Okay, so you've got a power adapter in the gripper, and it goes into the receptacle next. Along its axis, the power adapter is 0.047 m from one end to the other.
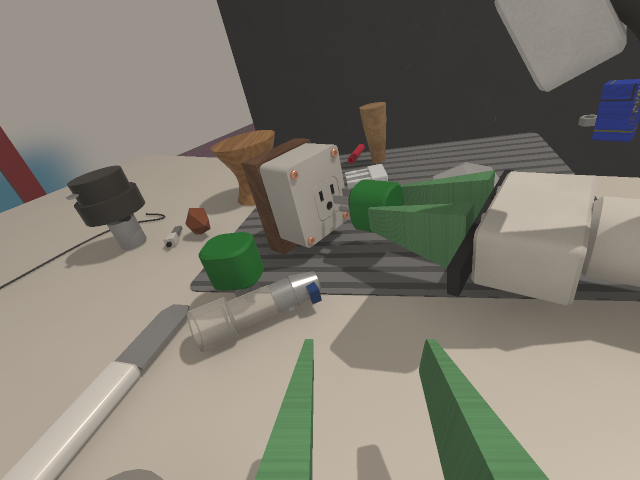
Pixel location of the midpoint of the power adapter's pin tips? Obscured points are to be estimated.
(339, 201)
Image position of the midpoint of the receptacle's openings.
(328, 198)
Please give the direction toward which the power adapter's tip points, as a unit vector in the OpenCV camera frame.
[-0.79, -0.18, 0.58]
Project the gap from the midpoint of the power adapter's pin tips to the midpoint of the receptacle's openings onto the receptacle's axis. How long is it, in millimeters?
7.5 mm
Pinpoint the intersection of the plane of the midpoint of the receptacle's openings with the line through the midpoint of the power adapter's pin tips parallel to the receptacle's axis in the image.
(331, 200)
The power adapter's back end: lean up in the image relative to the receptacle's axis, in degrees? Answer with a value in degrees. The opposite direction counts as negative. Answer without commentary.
3
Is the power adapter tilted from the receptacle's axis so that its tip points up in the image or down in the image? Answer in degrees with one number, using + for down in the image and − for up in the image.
3
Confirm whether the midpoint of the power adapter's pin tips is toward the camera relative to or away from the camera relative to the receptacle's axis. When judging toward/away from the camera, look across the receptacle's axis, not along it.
away
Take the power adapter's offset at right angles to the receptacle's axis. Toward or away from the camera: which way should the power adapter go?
Toward the camera
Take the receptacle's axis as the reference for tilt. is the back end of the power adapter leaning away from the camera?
yes
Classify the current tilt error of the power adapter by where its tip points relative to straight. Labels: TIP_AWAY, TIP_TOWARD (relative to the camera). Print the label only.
TIP_TOWARD
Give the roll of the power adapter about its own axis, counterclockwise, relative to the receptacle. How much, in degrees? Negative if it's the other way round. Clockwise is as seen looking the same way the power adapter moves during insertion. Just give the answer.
-1
